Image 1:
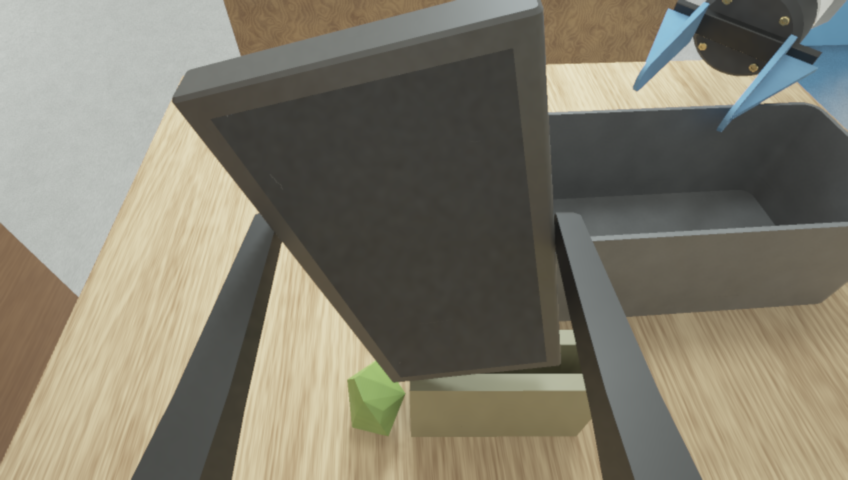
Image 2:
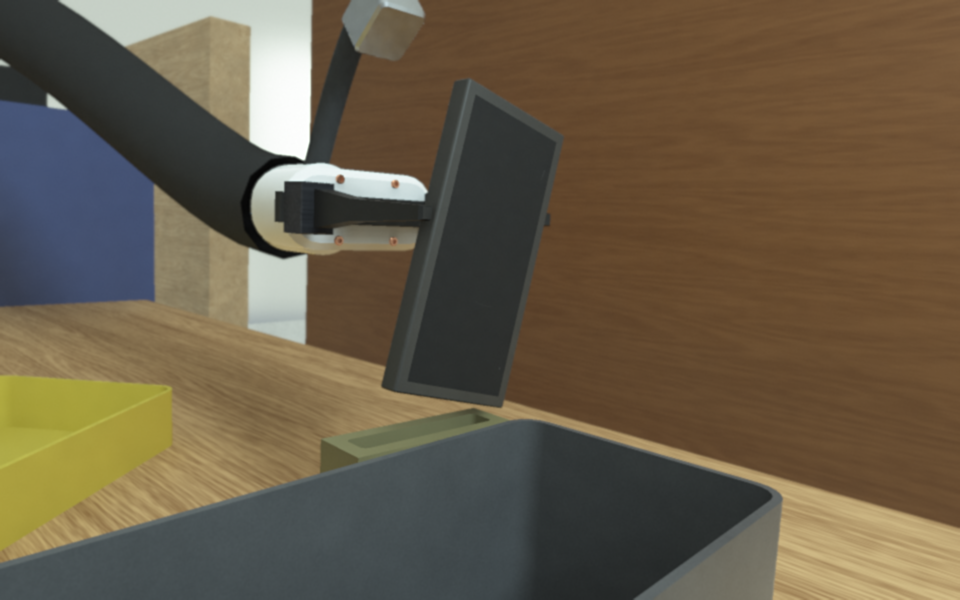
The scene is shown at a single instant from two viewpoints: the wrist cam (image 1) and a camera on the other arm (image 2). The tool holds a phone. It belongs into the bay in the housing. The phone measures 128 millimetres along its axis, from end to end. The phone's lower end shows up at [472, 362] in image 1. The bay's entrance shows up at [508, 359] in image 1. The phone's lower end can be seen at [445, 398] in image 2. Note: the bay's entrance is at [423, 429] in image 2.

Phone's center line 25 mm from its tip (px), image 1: [460, 331]
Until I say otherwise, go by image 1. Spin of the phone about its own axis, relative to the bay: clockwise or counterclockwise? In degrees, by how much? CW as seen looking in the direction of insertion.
0 degrees
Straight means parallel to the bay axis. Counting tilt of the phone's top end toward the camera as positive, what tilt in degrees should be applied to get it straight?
-6°
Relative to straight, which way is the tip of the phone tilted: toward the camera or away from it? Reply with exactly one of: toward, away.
away
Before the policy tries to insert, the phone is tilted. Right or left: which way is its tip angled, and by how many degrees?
Right, 14 degrees
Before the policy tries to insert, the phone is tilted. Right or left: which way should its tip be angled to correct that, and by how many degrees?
Left, 14 degrees
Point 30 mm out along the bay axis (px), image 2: [426, 356]
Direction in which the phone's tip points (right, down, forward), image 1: [0.24, 0.61, 0.76]
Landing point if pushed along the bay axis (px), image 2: [444, 420]
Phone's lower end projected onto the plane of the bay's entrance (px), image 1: [470, 372]
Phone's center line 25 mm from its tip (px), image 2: [458, 340]
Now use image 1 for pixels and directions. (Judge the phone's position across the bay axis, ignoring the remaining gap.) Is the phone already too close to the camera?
Yes
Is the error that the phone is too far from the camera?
No
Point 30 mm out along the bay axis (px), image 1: [521, 321]
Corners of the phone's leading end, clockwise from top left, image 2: [381, 387], [488, 404], [501, 408], [394, 392]
